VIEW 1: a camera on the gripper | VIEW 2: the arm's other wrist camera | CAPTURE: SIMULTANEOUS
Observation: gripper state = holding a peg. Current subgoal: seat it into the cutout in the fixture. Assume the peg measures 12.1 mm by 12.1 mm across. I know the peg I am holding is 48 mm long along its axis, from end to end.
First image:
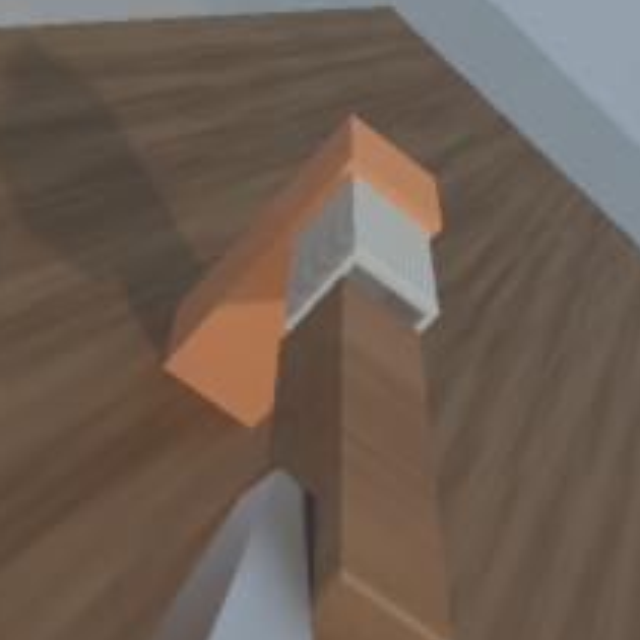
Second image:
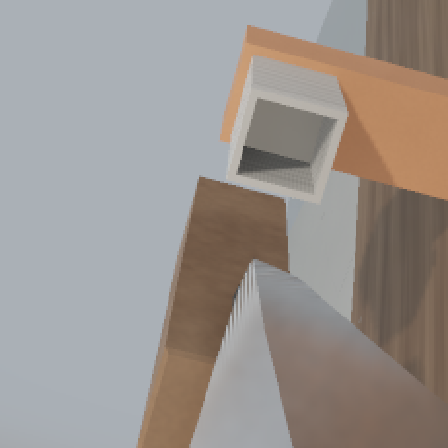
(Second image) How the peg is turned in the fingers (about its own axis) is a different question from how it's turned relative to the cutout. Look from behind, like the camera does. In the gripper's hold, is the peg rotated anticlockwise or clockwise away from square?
It's rotated anticlockwise by 9 degrees.
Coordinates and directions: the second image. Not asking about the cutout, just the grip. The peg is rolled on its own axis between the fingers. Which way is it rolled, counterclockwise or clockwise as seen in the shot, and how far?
Counterclockwise, 9°
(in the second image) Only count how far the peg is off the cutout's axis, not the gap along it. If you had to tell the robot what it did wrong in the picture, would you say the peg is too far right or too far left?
I'd say it's too far left.
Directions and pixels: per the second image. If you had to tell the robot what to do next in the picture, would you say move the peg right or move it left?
I'd say move it right.
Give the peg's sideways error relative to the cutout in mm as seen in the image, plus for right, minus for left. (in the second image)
-7.9 mm
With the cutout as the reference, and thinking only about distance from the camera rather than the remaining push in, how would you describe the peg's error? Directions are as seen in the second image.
Further from the camera than the target
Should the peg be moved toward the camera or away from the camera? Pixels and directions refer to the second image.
toward the camera
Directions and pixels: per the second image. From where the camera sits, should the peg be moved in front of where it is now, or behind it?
in front
